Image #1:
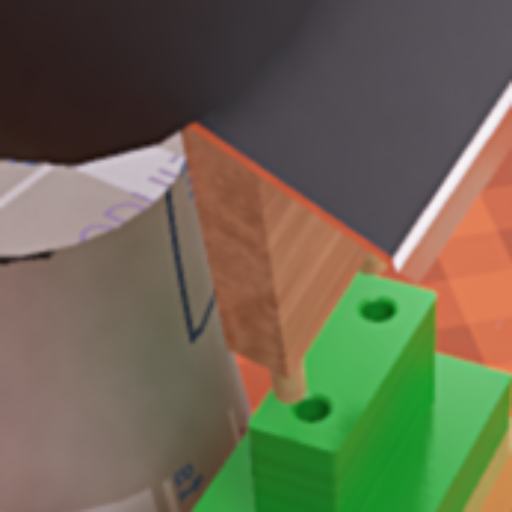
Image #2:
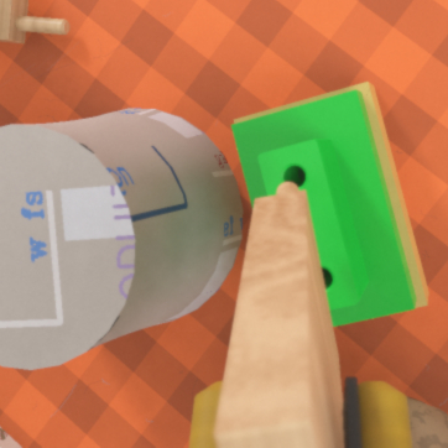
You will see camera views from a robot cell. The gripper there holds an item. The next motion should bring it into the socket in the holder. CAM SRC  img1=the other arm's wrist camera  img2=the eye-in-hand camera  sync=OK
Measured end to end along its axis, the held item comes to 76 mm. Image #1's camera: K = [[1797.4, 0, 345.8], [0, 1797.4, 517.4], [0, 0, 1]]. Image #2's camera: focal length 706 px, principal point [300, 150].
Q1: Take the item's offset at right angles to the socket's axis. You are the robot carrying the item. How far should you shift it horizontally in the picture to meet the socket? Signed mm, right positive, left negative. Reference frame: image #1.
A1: +1.8 mm
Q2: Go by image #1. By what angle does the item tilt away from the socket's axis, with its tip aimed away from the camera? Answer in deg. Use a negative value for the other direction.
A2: 19
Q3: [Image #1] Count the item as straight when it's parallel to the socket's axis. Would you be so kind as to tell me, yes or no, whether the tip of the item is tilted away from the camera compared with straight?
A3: Yes
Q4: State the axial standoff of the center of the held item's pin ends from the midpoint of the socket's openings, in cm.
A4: 0.64 cm
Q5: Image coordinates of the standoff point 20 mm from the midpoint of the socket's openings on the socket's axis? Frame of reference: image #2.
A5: [286, 242]
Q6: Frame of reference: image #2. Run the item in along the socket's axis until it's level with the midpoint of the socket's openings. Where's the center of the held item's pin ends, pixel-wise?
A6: [304, 237]
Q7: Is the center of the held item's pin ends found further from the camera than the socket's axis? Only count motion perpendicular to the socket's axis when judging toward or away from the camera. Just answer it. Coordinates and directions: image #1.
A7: No
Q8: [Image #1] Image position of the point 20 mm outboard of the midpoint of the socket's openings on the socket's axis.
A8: [342, 238]
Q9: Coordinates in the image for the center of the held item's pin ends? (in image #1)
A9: [331, 326]
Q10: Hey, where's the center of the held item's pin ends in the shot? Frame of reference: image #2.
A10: [298, 242]
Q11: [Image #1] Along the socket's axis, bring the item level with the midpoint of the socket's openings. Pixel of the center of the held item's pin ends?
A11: [332, 362]
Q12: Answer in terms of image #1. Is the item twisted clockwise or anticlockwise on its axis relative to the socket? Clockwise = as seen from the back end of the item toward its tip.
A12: Clockwise
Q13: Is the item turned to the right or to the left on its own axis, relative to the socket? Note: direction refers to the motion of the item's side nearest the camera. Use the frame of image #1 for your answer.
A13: Left
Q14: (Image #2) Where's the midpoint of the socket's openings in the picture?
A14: [307, 228]
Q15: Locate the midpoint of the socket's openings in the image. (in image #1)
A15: [345, 356]
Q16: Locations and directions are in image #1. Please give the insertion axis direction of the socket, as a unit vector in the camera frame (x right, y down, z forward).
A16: [0.02, 0.69, 0.73]
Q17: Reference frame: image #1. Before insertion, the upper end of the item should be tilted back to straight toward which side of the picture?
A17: Right
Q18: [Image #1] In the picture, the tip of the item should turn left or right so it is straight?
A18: left
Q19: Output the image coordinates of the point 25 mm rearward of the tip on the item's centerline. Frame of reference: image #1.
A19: [320, 222]
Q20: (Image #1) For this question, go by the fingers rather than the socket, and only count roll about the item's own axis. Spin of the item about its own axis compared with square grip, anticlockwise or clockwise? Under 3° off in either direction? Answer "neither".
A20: Anticlockwise
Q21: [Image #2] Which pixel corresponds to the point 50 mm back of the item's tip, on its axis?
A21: [297, 401]
